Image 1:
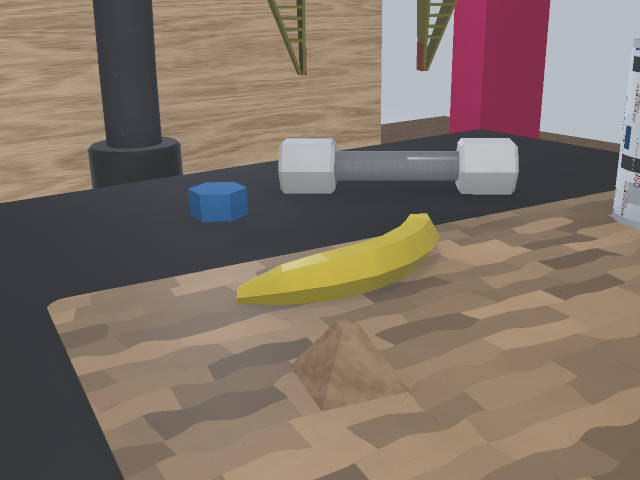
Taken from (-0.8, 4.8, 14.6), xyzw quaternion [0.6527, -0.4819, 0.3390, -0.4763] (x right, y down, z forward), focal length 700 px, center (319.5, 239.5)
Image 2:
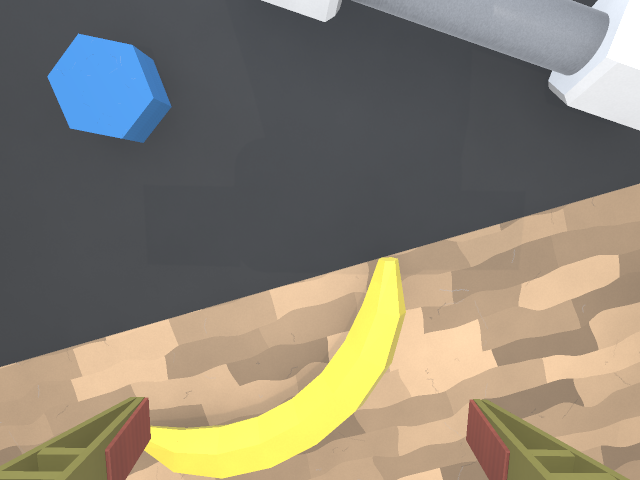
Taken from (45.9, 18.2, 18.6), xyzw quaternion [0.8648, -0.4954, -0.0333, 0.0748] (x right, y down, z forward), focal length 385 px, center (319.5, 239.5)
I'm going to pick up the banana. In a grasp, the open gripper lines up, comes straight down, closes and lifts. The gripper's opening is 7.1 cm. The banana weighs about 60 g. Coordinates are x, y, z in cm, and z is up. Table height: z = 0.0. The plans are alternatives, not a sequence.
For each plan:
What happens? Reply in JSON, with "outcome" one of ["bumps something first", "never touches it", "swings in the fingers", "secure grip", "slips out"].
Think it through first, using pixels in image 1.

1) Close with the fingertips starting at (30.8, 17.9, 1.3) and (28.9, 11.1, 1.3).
Open fingertips: (270, 276) and (390, 305)
Their height above the table: 1.3 cm
Way in: a finger hits the banana at (271, 270).
Answer: {"outcome": "bumps something first"}

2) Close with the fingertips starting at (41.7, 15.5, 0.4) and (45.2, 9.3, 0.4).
Open fingertips: (366, 233) and (468, 225)
Their height above the table: 0.4 cm
Way in: clear.
The fingers overlap it by 1.2 cm from their tips.
Width at the pads: 1.6 cm
Once gripped, the pads press on it about 15° from head-on.
Weight: about 60 g
Center of mass: (377, 255), 7.4 cm horizontally from the middle of where it's gripped
The pads can hold that.
Answer: {"outcome": "secure grip"}
